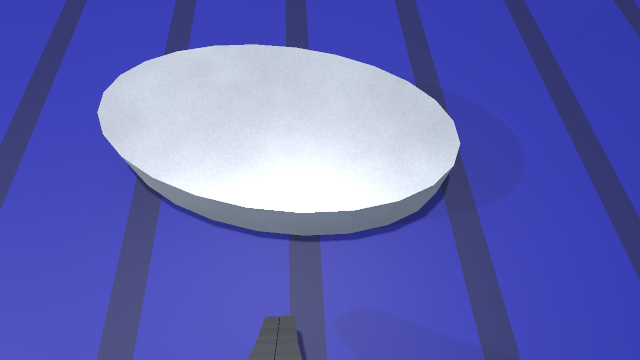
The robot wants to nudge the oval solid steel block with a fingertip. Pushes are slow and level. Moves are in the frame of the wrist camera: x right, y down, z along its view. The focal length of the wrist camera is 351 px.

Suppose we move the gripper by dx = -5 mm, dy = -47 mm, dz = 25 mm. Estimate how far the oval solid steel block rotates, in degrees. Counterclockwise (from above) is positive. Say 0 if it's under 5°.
0
